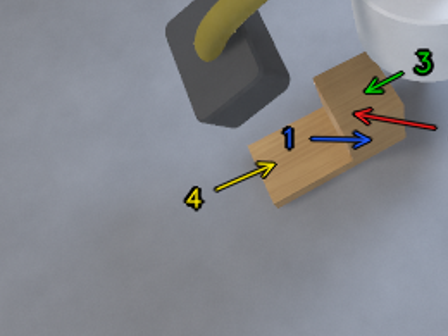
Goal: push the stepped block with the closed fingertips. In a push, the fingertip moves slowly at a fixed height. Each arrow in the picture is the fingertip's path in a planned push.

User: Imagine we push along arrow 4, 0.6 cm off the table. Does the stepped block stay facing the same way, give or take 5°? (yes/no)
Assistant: yes
